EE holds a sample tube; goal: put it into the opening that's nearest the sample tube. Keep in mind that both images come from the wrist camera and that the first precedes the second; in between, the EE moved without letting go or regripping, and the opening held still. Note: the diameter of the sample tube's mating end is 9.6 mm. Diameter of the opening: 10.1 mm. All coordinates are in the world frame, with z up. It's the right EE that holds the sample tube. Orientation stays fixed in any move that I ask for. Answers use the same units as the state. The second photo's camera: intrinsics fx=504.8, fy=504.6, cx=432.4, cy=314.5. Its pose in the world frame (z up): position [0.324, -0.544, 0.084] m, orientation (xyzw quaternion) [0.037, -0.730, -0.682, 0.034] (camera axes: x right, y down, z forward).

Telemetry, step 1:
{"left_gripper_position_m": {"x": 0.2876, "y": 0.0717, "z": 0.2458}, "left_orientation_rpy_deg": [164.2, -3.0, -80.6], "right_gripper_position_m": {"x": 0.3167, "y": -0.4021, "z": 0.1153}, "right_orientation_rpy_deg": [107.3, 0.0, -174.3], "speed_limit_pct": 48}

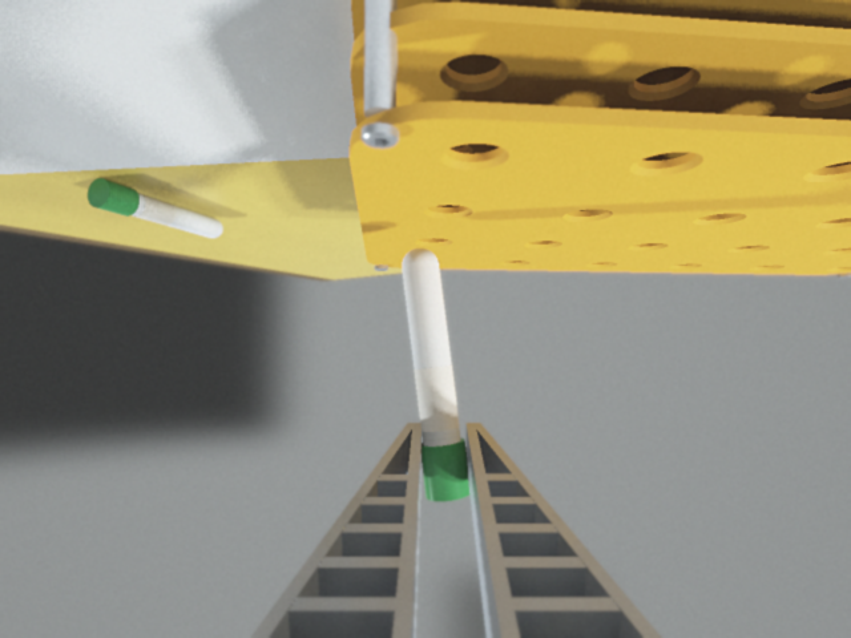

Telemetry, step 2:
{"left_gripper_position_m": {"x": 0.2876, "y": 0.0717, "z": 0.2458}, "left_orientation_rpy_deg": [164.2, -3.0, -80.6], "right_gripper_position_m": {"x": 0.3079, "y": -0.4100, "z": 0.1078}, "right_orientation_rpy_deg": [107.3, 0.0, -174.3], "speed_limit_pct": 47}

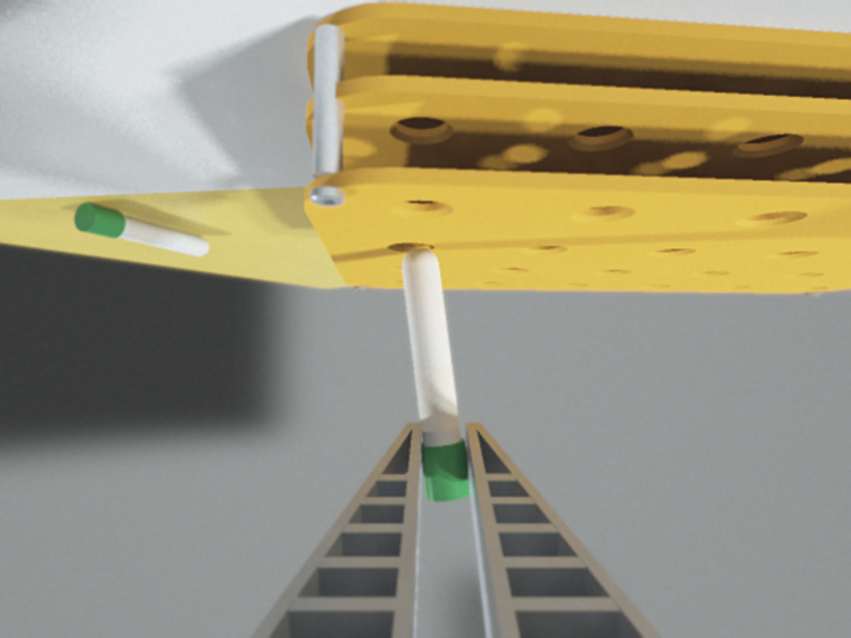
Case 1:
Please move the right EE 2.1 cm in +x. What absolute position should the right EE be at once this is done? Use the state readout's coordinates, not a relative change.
{"x": 0.3289, "y": -0.4100, "z": 0.1078}
